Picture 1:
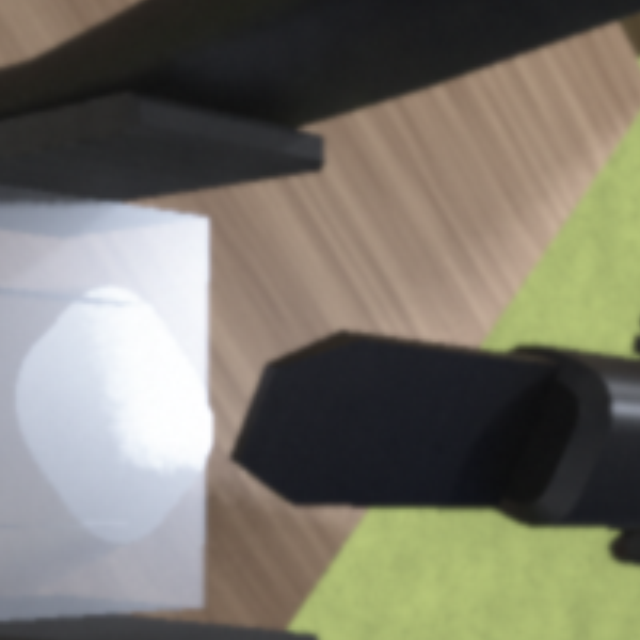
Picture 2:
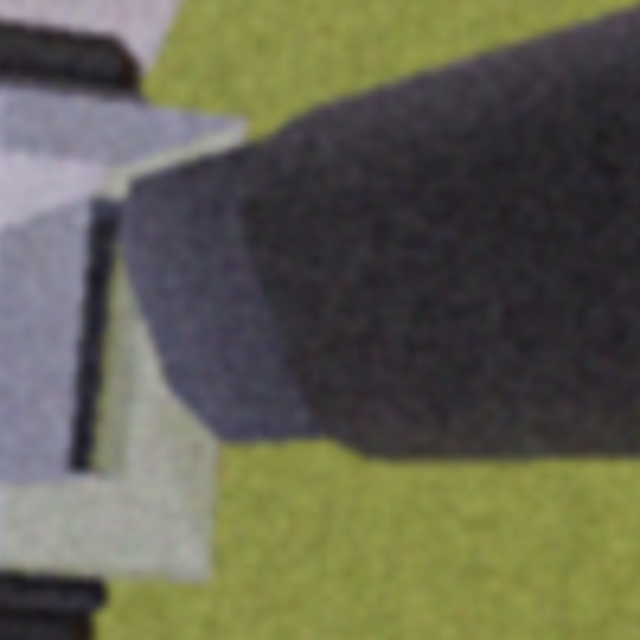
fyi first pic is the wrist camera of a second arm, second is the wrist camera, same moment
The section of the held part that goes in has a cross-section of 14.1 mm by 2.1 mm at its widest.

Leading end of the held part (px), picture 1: (251, 414)
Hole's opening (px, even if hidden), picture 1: (133, 414)
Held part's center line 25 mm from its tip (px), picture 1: (441, 428)
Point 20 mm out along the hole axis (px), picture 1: (311, 422)
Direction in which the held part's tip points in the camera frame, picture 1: [-0.75, -0.02, -0.66]
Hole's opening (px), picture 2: (108, 336)
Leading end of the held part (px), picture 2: (150, 313)
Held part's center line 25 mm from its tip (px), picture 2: (307, 286)
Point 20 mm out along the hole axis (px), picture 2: (215, 311)
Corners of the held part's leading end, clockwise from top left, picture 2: (116, 245), (134, 239), (184, 380), (166, 387)
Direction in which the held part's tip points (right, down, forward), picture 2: [-0.49, 0.05, 0.87]
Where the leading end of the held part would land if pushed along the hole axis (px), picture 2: (92, 327)
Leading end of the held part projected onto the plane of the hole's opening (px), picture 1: (143, 409)

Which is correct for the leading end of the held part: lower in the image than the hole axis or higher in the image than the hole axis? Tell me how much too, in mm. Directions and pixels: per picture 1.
0.4 mm higher

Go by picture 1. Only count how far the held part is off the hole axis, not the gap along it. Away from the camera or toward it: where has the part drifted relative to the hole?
Toward it

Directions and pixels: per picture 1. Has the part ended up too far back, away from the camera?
No

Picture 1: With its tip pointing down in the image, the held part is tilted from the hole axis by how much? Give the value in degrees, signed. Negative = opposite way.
-1

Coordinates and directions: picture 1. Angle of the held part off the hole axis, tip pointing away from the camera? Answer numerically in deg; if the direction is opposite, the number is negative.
-1

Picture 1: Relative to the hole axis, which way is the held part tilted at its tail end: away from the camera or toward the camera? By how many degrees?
1 degree away

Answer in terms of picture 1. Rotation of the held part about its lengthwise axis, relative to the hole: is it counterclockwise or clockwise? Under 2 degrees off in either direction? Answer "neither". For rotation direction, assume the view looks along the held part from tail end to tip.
Counterclockwise

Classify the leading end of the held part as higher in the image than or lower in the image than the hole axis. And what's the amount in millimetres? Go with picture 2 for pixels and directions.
0.7 mm higher

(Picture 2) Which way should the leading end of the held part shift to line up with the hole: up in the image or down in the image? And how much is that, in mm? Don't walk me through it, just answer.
0.7 mm down
